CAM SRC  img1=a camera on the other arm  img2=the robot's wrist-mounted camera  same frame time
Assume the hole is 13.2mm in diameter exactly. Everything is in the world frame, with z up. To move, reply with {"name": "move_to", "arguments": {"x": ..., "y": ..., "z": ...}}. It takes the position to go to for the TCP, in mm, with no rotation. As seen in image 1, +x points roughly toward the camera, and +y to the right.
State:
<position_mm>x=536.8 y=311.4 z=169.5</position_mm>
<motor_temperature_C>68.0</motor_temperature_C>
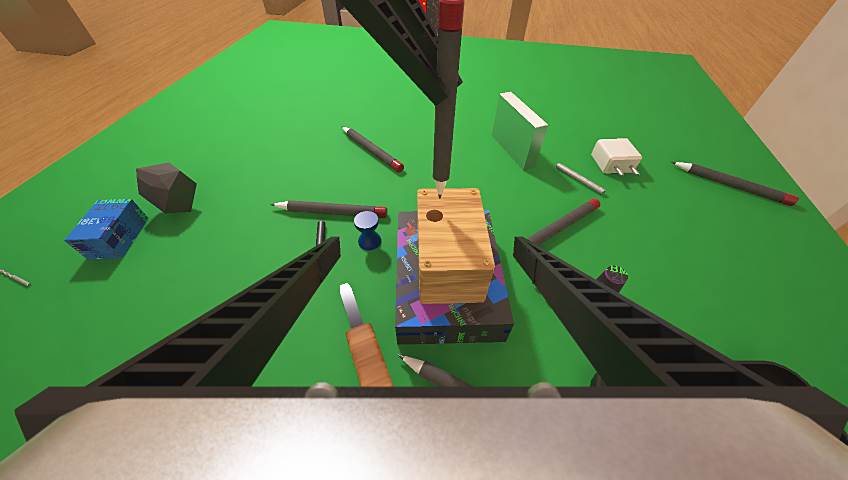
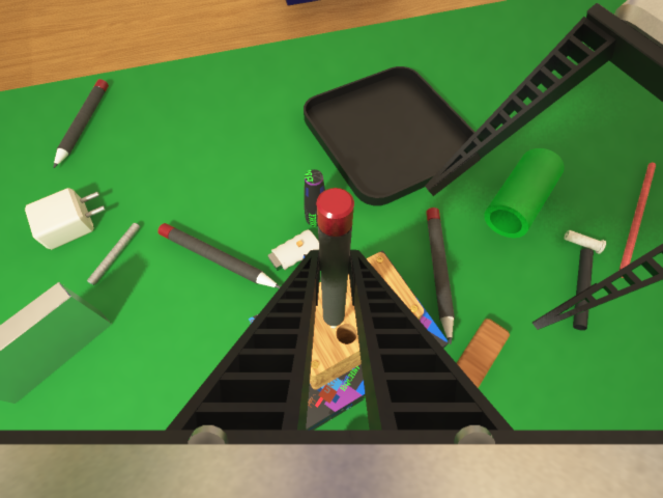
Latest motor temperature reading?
68.0 C

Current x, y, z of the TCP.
x=536.8 y=311.4 z=169.5
